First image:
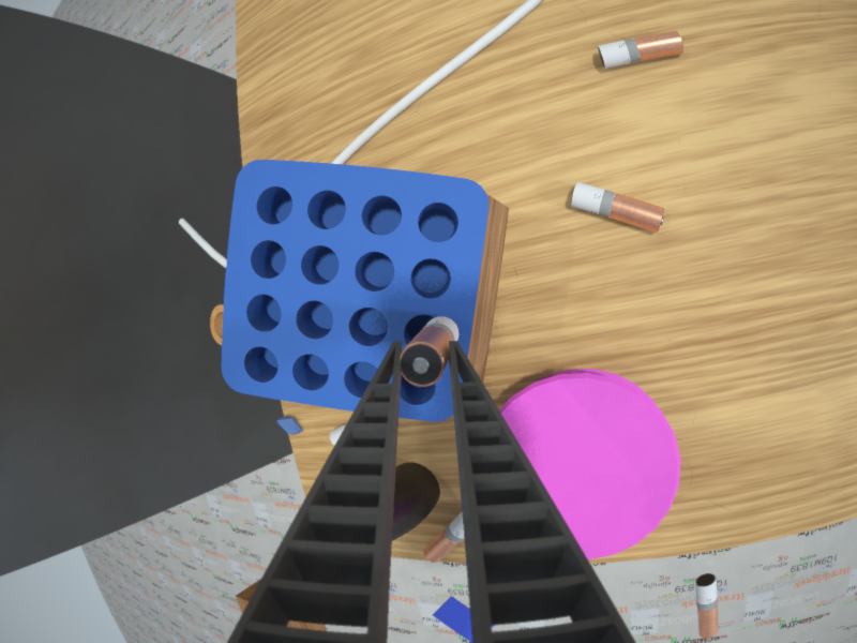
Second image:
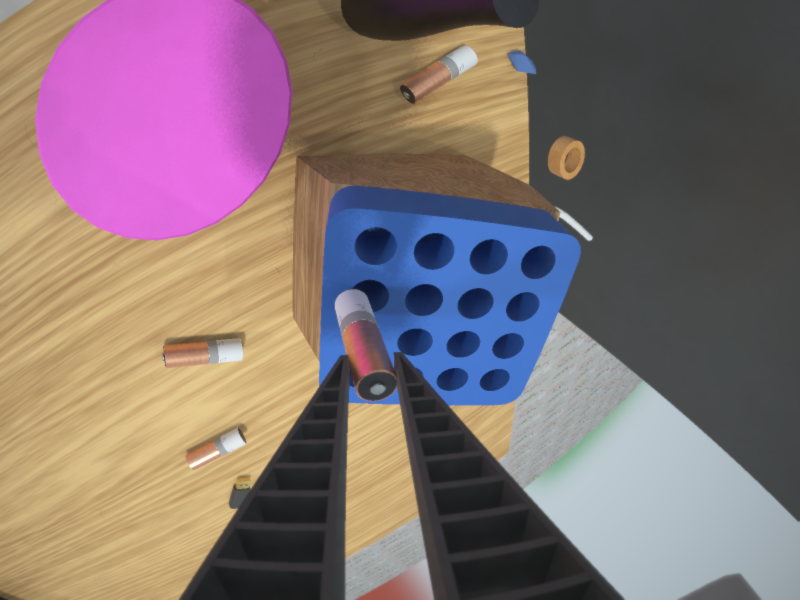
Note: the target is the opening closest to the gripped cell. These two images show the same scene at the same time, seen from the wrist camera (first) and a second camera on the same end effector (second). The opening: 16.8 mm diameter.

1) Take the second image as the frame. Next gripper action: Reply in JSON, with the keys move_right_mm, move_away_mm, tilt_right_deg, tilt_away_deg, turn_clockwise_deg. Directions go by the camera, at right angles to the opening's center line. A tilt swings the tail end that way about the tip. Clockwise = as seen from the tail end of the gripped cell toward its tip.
{"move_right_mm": 7.6, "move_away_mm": -1.1, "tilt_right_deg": -10, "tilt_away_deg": 1, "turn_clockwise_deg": 0}
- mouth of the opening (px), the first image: [423, 334]
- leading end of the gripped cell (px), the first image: [441, 333]
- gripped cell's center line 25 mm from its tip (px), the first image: [433, 346]
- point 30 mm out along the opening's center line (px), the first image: [423, 349]
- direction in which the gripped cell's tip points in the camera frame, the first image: [0.16, -0.17, 0.97]
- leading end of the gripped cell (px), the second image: [351, 303]
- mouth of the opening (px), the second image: [369, 296]
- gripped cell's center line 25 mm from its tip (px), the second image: [362, 340]
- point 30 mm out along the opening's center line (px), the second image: [372, 341]
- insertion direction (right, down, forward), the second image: [-0.09, -0.56, 0.83]
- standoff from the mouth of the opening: 0.0033 m
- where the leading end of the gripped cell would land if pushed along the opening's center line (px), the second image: [351, 299]
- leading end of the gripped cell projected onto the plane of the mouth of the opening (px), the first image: [441, 331]

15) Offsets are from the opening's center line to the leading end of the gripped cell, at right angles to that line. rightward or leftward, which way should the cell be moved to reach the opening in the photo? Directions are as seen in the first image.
leftward

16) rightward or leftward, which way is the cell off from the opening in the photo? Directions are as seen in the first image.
rightward
